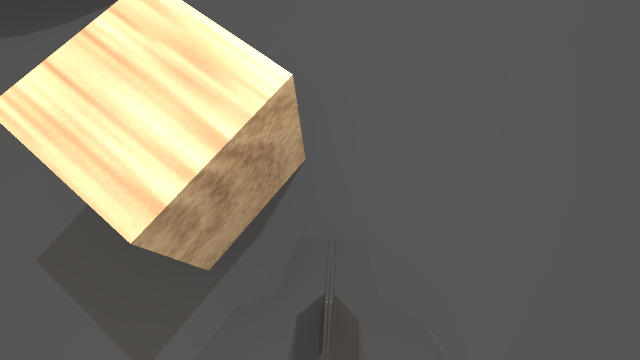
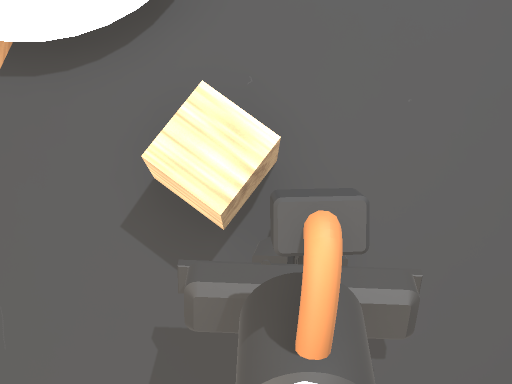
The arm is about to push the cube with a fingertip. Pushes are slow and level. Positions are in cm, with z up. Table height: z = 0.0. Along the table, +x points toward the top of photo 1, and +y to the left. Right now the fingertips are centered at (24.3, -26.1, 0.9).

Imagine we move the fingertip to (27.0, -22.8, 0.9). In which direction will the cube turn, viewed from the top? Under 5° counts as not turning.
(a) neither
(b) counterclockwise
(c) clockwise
a

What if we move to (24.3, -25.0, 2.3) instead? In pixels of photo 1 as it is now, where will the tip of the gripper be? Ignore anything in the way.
(293, 260)

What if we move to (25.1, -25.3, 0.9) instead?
(306, 241)
